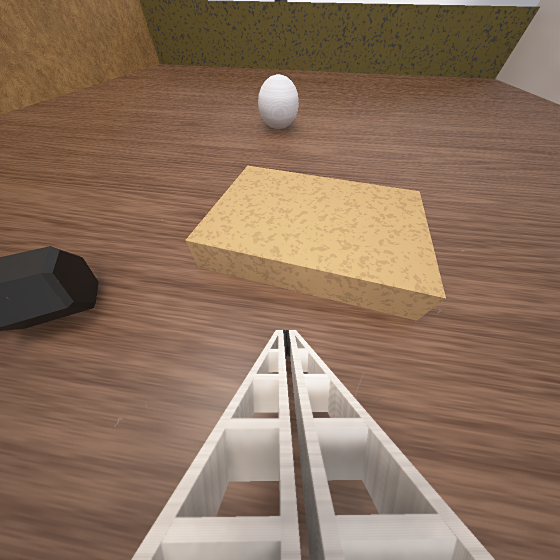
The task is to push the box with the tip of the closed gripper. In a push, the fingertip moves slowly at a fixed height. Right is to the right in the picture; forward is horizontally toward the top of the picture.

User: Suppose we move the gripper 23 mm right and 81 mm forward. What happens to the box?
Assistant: It slides along with almost no turn.

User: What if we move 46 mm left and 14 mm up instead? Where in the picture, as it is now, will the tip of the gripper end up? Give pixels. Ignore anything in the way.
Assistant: (197, 323)

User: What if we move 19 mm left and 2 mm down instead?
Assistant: (252, 335)

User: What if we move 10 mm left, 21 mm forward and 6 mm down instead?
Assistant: (269, 307)
